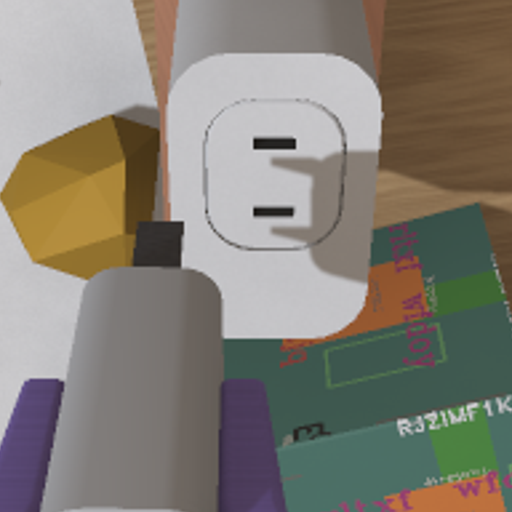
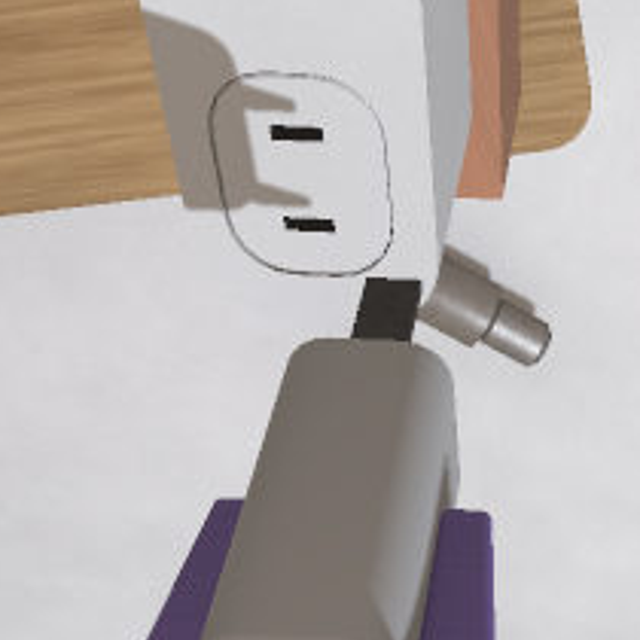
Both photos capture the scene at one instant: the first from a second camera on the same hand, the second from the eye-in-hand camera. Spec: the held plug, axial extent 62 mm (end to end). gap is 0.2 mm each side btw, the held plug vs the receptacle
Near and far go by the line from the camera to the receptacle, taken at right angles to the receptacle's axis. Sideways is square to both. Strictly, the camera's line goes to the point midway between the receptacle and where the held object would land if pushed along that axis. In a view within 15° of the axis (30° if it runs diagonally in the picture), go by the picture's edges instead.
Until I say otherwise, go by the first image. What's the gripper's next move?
Move the held plug 16.5 mm to the right and 2.2 mm away from the viewer. Then push it straight in.
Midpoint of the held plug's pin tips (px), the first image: [162, 263]
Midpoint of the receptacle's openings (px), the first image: [274, 178]
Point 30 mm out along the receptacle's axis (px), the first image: [278, 286]
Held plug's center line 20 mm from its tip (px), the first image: [154, 349]
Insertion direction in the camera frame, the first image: [0.00, -0.64, 0.77]
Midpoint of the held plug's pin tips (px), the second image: [399, 328]
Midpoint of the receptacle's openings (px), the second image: [303, 180]
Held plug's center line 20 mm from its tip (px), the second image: [374, 437]
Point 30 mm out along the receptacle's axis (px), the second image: [254, 309]
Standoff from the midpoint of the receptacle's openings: 28.2 mm
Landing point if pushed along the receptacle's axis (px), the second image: [429, 206]
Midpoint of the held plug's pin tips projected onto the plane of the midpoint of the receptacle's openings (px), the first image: [172, 163]
